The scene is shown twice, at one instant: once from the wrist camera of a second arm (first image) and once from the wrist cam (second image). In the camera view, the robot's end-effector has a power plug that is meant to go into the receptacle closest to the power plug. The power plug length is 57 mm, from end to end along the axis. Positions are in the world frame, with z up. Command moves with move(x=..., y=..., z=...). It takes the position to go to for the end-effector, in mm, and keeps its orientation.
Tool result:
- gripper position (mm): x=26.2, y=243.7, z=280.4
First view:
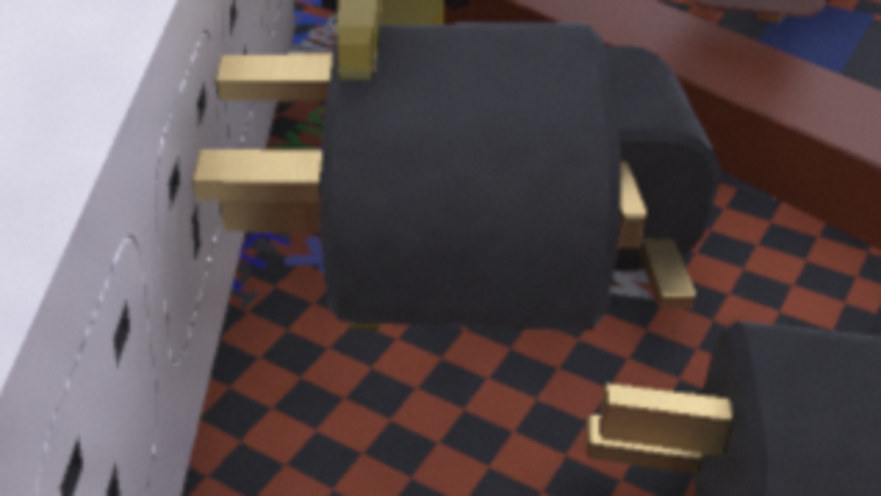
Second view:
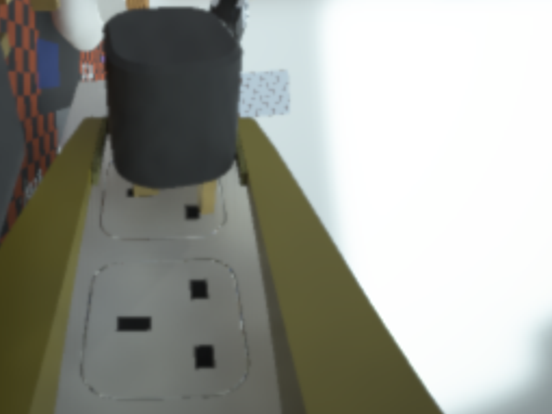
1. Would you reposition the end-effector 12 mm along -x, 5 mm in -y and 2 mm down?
move(x=14.2, y=238.7, z=278.4)
